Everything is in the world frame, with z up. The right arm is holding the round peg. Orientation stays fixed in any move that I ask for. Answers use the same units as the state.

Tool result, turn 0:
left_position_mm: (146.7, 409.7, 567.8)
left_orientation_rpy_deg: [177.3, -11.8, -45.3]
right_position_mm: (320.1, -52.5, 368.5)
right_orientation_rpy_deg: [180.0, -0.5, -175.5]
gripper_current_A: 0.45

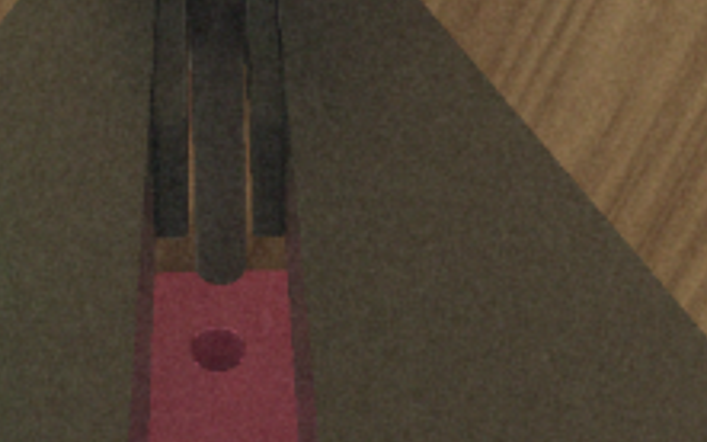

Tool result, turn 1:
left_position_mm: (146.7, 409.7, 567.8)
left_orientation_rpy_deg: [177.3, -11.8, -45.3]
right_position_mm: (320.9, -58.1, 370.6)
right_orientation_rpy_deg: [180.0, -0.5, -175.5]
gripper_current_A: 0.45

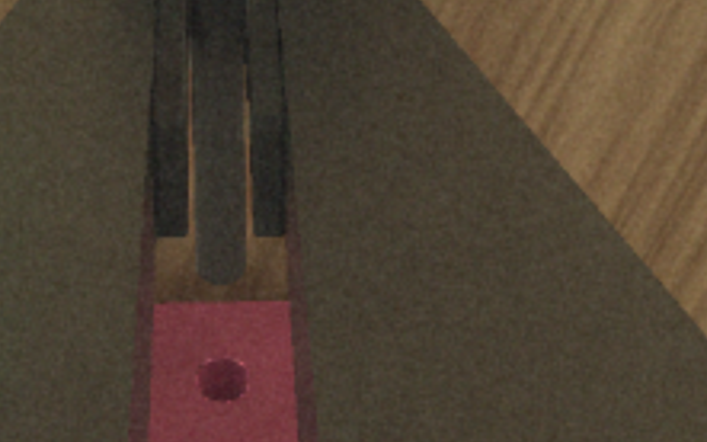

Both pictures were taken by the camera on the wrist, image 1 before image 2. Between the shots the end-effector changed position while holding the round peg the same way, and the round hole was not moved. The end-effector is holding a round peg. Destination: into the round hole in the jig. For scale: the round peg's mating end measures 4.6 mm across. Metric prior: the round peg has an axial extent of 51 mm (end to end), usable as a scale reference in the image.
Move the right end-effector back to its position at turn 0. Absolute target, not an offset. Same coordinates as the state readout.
(320.1, -52.5, 368.5)
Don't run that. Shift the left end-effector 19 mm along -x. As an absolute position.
(127.7, 409.7, 567.8)
